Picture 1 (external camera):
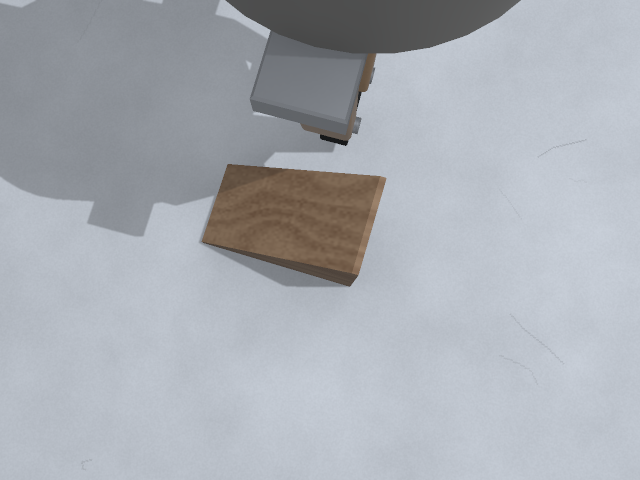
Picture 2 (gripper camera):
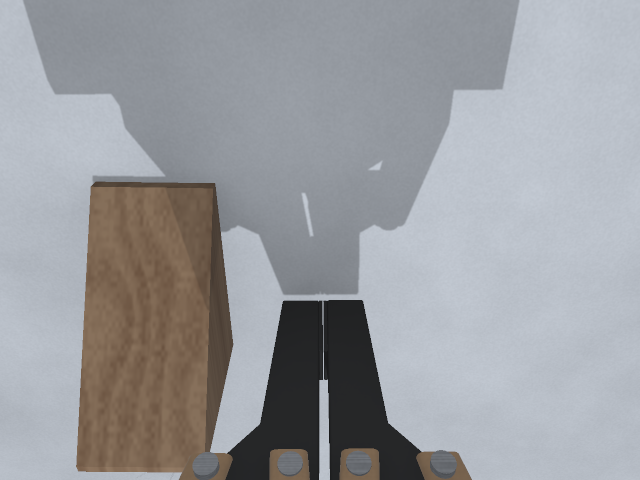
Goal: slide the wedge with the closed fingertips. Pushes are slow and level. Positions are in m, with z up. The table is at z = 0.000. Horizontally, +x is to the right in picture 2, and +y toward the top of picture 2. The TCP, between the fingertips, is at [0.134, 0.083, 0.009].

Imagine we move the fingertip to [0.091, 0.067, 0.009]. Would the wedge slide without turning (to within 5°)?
No.

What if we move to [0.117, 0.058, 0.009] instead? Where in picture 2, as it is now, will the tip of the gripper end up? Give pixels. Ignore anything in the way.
[264, 377]

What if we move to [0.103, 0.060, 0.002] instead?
[224, 355]

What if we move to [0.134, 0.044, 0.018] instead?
[322, 432]
